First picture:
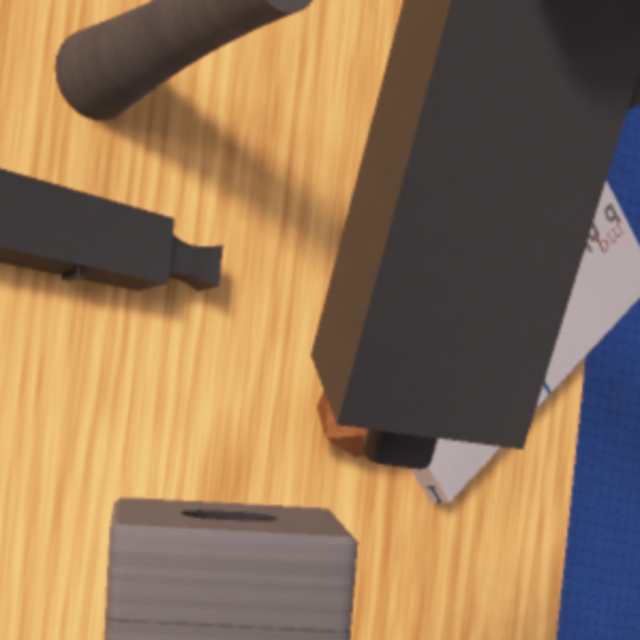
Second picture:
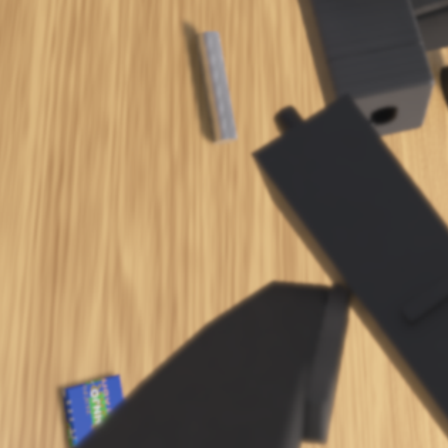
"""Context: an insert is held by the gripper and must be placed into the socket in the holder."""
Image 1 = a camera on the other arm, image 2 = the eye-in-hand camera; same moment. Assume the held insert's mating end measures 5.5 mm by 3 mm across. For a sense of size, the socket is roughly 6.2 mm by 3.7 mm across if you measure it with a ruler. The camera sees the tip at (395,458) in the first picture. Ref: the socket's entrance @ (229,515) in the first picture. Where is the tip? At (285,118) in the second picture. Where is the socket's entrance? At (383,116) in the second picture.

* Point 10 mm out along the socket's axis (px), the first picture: (238,368)
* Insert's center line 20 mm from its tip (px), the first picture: (466,209)
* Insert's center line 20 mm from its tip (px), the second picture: (379,245)
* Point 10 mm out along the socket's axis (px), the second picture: (401,182)
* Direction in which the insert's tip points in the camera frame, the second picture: [-0.59, -0.73, 0.33]
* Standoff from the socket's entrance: 3.1 mm
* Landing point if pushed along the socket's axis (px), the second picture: (279,95)
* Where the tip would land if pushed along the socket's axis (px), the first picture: (392,498)
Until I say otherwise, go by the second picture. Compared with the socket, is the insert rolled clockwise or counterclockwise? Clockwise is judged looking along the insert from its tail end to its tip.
Counterclockwise
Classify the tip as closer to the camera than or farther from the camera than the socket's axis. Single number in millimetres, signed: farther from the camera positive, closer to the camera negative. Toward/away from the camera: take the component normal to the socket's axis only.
-15.2
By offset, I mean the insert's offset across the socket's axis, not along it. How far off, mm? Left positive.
12.2 mm
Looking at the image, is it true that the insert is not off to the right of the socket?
Yes
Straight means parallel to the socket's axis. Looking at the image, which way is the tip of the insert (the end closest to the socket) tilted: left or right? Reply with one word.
left
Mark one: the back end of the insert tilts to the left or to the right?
right
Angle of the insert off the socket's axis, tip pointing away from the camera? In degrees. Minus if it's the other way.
4
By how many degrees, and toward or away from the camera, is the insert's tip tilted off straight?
4 degrees, away from the camera.
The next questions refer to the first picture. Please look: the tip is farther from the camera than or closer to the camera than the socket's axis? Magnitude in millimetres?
15.6 mm farther
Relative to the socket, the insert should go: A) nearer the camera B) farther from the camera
A
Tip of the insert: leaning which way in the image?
Left
